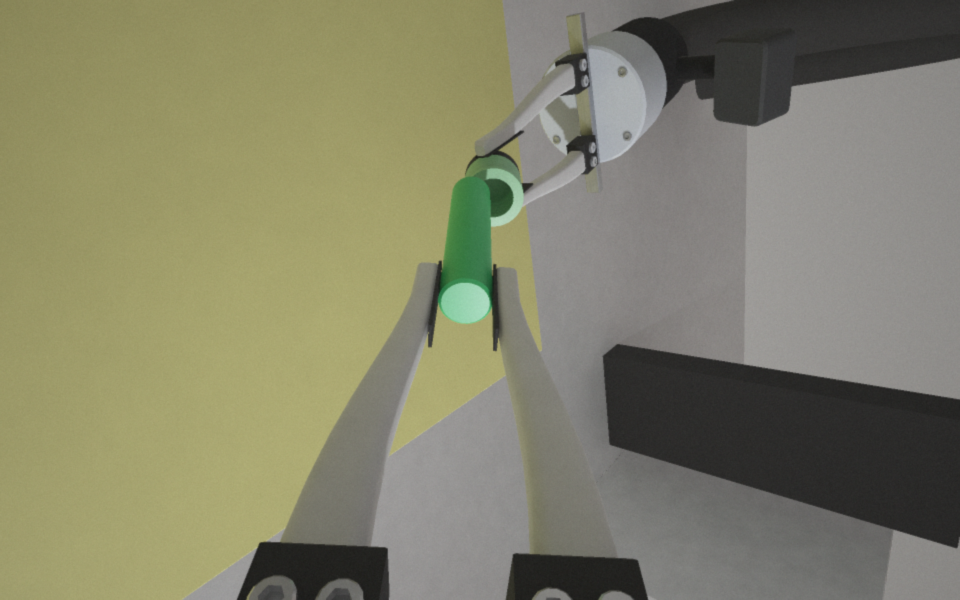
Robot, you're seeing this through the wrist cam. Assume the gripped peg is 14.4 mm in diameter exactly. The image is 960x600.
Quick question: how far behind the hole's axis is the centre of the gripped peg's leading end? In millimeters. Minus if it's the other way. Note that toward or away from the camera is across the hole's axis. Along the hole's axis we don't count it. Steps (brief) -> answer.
Tip at [471, 193], hole at [493, 198]
Gap along the axis ≈ 8.5 mm
Pushed straight in, it lands at [471, 186]
Its miss has a component of 11.7 px toward the viewer
Scale that way ≈ 2.43 px/mm
Offset = 11.7 / 2.43 = 4.8 mm
=> -4.8

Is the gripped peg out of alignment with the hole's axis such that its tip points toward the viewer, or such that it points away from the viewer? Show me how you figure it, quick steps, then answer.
If it were straight, the gripped peg would be seen about 20° from end-on
It's seen about 22° from end-on
Its back end leans 22 - 20 = 2° away from the viewer, so its tip points toward the viewer
=> toward

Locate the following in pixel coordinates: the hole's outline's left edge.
[472, 198]

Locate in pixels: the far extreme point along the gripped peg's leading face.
[471, 209]

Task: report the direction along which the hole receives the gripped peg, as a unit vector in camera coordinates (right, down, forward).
[0.01, -0.52, 0.86]

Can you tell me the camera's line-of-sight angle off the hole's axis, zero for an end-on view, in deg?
20°

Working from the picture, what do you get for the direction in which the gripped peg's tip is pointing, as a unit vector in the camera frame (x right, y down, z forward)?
[0.01, -0.55, 0.83]

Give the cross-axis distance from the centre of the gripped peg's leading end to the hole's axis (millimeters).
9.9 mm
